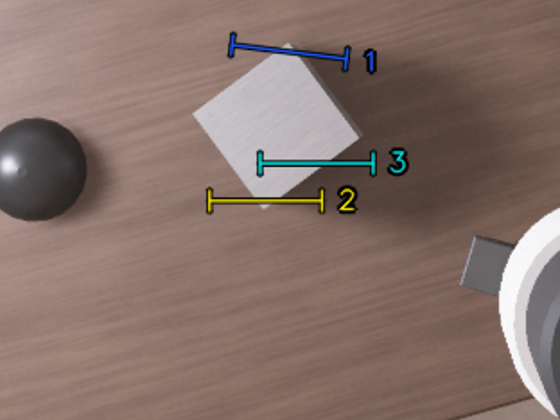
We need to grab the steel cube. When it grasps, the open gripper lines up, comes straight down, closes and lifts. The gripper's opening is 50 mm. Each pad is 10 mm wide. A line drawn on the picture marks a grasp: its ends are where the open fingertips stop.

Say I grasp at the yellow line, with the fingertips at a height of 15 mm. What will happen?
It slips out as the fingers close.
